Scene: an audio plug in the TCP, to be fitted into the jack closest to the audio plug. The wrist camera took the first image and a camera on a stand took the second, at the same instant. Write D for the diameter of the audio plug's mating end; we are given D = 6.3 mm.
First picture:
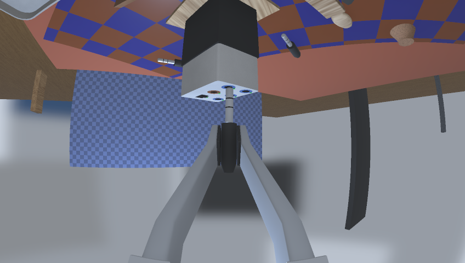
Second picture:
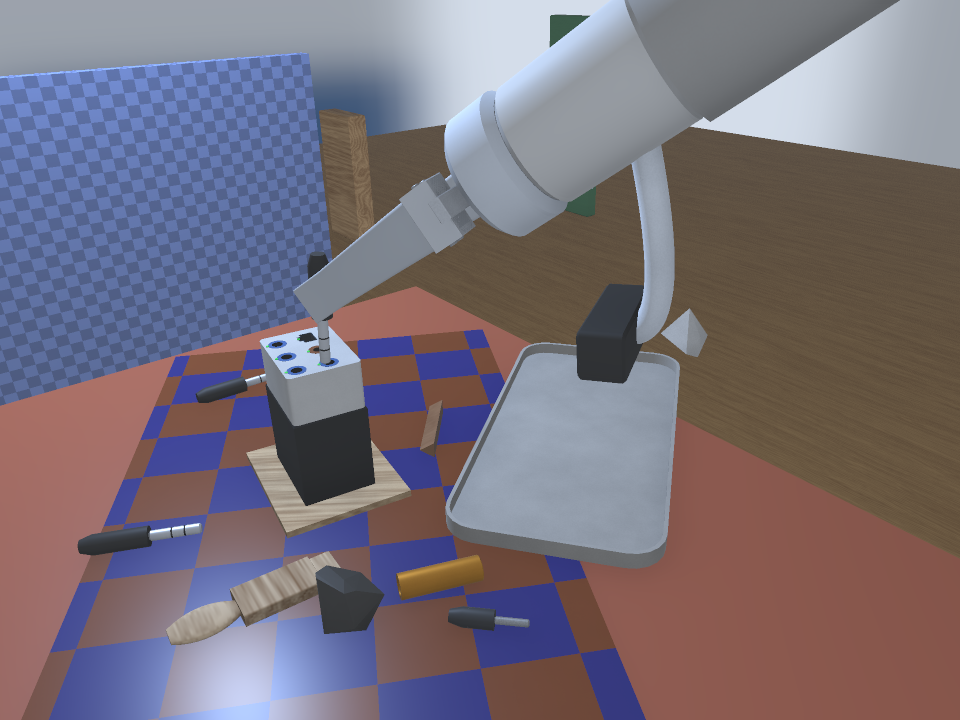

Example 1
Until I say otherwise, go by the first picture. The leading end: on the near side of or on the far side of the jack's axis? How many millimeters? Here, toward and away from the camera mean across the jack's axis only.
1.7 mm to the far side
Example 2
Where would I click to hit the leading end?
(229, 88)
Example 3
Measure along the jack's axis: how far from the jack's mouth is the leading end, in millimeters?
0.3 mm
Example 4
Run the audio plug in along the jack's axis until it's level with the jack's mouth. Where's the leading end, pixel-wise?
(229, 87)
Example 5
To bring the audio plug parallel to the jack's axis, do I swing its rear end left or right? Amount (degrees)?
1° right
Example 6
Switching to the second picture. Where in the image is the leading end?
(325, 362)
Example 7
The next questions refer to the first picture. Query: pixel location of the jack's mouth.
(228, 87)
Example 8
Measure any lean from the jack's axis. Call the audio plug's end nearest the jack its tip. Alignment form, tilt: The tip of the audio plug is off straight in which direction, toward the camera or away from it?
The tip is off straight by 3° away from the camera.
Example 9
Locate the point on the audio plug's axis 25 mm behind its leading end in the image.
(229, 117)
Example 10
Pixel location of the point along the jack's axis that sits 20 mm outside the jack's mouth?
(228, 111)
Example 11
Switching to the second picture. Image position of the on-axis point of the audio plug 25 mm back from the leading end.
(322, 324)
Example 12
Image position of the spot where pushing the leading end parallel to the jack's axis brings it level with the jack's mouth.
(325, 362)
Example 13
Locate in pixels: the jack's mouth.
(329, 362)
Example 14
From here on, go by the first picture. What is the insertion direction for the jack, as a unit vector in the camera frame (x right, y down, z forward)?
[0.00, -1.00, 0.07]
